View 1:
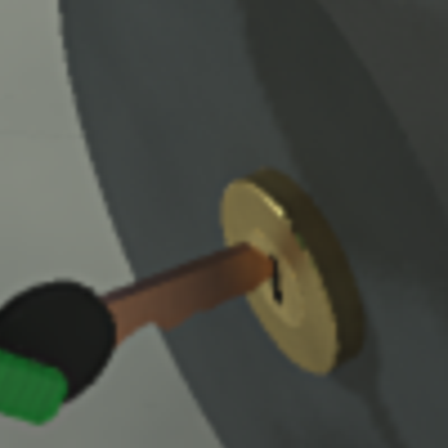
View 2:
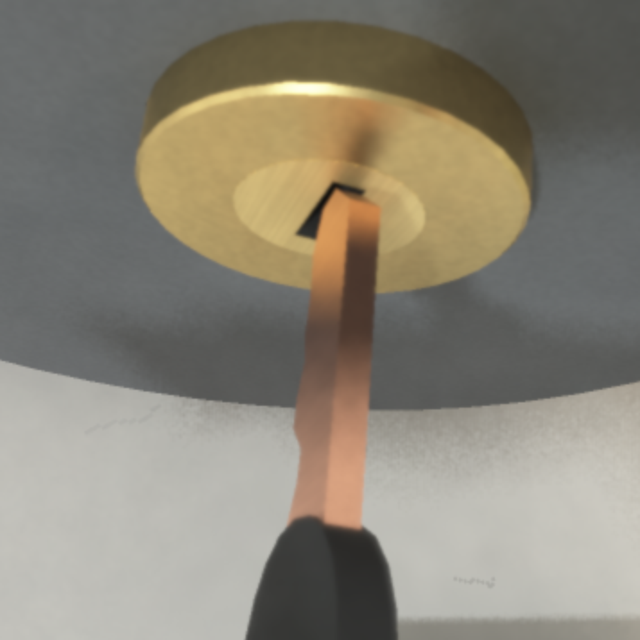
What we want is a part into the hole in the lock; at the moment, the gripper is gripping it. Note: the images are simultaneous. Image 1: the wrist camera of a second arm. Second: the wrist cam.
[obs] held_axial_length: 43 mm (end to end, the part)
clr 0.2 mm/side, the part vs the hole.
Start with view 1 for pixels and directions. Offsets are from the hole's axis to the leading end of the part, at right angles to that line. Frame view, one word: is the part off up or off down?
up
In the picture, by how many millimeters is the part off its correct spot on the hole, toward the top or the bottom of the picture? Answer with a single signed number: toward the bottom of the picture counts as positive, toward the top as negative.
-2.5 mm
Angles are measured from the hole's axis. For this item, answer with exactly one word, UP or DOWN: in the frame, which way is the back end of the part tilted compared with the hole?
UP
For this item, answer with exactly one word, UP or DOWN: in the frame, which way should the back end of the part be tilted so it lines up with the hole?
DOWN
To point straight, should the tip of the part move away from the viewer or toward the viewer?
toward
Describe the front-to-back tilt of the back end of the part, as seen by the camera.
Leaning toward the camera
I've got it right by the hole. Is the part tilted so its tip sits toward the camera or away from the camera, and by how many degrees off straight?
Tip away from the camera, 5°
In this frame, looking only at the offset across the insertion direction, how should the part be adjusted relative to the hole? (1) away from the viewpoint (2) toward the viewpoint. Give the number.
1
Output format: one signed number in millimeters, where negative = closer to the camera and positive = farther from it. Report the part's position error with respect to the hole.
-2.7
